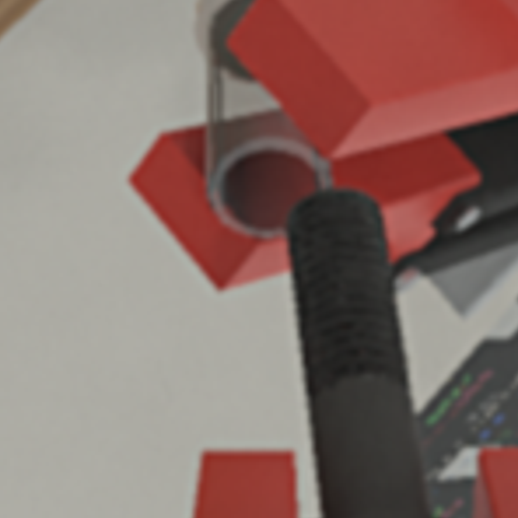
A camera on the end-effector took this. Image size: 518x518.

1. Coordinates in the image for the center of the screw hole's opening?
(269, 190)
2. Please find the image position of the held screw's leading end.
(333, 218)
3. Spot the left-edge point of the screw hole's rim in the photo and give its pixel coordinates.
(218, 194)
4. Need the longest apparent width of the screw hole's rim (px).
103 px
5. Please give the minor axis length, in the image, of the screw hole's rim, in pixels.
81 px
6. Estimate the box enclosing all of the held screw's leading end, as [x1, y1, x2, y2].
[285, 185, 382, 251]
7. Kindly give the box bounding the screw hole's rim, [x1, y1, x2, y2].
[218, 149, 321, 230]
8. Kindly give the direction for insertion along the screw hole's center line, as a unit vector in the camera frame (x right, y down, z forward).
[0.00, -0.70, 0.71]
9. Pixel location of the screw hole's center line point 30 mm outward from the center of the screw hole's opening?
(277, 355)
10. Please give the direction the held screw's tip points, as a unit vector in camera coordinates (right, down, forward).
[-0.06, -0.80, 0.60]
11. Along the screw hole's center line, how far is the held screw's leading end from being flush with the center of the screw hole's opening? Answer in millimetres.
12.4 mm
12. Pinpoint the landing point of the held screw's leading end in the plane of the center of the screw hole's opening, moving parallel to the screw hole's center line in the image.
(328, 154)
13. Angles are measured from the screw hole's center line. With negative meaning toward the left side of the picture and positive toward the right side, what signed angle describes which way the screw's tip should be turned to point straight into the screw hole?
+3°
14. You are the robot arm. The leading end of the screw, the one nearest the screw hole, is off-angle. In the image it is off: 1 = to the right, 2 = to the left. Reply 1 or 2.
2
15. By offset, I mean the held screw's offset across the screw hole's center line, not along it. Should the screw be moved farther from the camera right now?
Yes
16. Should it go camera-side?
No.
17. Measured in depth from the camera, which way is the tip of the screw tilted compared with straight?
Toward the camera
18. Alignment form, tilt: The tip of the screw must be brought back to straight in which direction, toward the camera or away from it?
The tip must be brought back 9° away from the camera.
